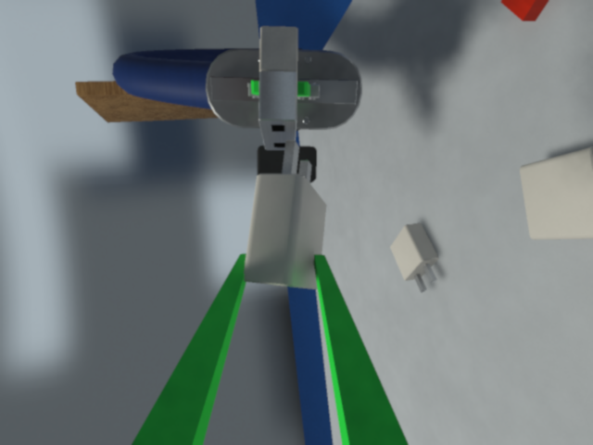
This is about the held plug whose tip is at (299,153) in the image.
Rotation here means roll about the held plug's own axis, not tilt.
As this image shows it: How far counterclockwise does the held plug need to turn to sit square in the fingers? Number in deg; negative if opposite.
-18.0
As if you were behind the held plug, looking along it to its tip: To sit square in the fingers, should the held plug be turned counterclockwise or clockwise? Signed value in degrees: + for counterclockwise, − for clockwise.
-18.0
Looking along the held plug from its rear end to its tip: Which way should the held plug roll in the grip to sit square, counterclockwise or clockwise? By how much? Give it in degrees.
18.0° clockwise
